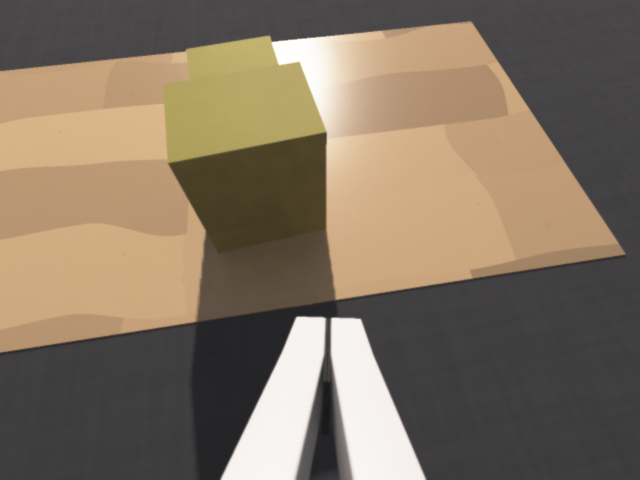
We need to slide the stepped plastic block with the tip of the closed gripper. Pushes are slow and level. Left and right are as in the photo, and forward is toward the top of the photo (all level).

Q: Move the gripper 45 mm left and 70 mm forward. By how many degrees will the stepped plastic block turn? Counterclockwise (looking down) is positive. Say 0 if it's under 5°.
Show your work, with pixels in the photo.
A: The push goes from (327, 341) to (212, 164).
In the photo, it goes mostly up.
The center of mass is at (249, 137). Projected to the push's height, it's at (240, 100).
The push's line passes left of the center of mass.
Pushing up, left of the center of mass, turns it clockwise.
Answer: -12

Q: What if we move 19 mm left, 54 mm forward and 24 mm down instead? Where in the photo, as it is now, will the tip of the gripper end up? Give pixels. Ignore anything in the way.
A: (282, 230)

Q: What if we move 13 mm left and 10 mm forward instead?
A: (284, 309)

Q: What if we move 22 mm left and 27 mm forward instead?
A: (262, 259)

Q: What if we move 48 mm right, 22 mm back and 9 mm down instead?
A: (493, 425)
